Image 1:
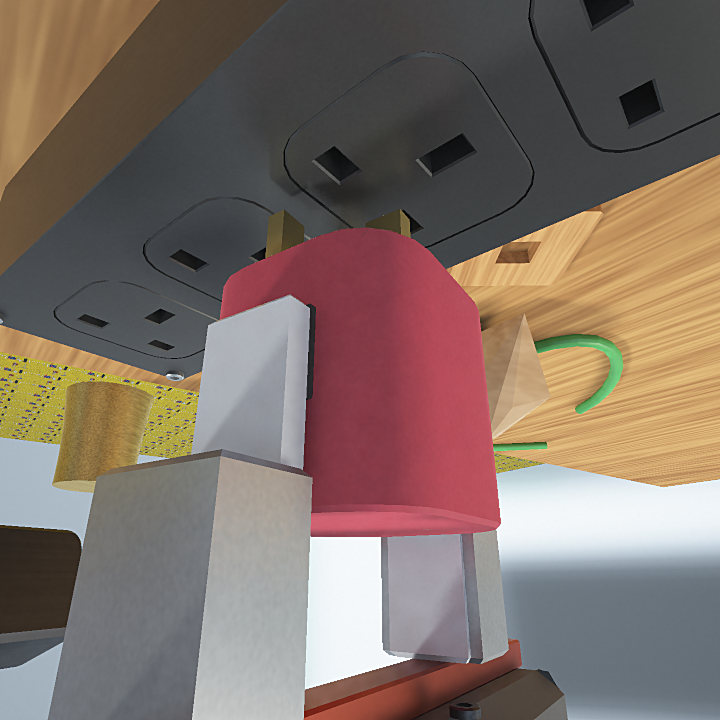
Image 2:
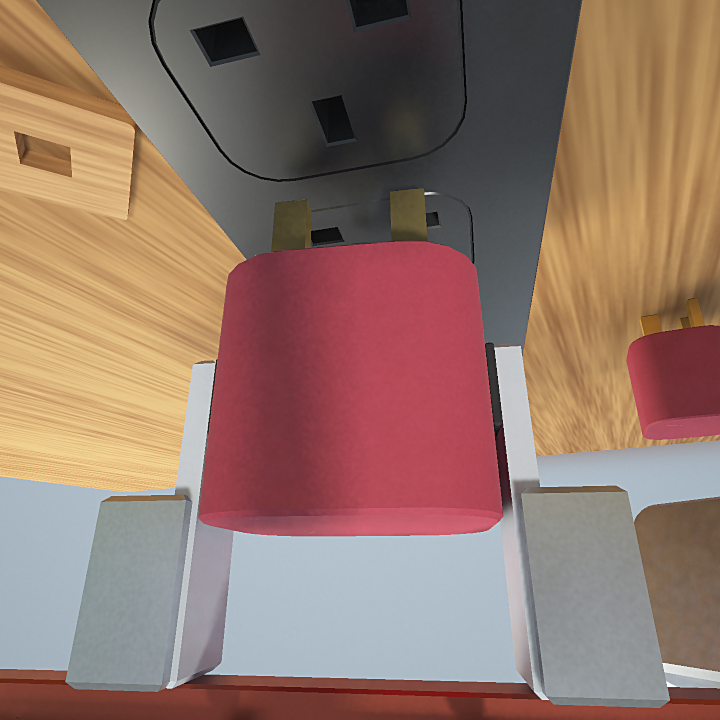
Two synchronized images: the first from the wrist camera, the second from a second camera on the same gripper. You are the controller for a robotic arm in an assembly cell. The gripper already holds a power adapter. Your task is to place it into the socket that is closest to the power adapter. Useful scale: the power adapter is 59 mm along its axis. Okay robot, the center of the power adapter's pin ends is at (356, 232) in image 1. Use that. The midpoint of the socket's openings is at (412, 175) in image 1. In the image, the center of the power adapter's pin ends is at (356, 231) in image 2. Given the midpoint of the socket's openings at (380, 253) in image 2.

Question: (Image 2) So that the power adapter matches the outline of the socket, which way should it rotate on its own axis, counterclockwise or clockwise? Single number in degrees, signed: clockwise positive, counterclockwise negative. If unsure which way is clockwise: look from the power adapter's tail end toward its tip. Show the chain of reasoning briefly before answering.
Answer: Across its tip, its midline runs from (291, 237) to (425, 225)
Matched to the socket, that would run from (293, 241) to (424, 221)
So it's rolled about 6° clockwise
Answer: -6

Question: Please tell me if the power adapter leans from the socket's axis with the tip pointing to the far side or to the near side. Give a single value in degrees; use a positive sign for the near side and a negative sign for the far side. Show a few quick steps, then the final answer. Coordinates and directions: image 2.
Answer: Tip at (356, 231)
50 mm back along its center line: (356, 472)
If it were straight, that would be at (357, 473)
The difference has a component of 1.1 px to the near side
At about 0.94 px/mm, that's 1.1 / 0.94 = 1.2 mm
Its tail end leans asin(1.2 / 50) = 1° that way, so its tip points to the far side
Answer: -1

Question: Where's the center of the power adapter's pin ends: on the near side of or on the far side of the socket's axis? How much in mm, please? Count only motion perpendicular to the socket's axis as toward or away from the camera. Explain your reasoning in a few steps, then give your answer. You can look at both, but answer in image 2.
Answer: Image 2: tip at (356, 231), socket at (380, 253)
Image 1: tip at (356, 232), socket at (412, 175)
Let g be the gap along the axis, d the offset away from image 2's camera, and s the offset to the right in image 2
s ≈ -5.2 mm
In image 2 it looks -4.6 mm out along the axis: 0.83 g + 0.55 d + 0.01 s = -4.6
In image 1 it looks -12.5 mm across the axis (right is positive): 0.95 d - 0.31 s = -12.5
Solving: g = 4.4 mm, d = -14.9 mm
Answer: Near side, 14.9 mm

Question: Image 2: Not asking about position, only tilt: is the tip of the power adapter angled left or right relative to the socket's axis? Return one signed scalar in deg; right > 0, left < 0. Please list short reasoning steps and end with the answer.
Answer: Tip at (356, 231)
50 mm back along its center line: (356, 472)
If it were straight, that would be at (357, 473)
The difference has a component of 1.4 px left
At about 5.84 px/mm, that's 1.4 / 5.84 = 0.2 mm
Its tail end leans asin(0.2 / 50) = 0° that way
Answer: 0
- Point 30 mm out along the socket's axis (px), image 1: (422, 312)
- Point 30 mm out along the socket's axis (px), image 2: (383, 370)
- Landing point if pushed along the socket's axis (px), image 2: (356, 214)
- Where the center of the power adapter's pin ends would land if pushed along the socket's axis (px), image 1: (355, 215)

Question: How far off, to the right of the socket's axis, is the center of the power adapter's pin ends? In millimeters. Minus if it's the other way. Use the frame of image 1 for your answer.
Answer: -11.7

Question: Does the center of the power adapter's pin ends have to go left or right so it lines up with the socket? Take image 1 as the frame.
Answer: Right

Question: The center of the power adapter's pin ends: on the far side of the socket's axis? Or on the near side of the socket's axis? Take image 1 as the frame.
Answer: Far side

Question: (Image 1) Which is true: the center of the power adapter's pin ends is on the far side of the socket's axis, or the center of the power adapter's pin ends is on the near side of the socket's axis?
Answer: Far side
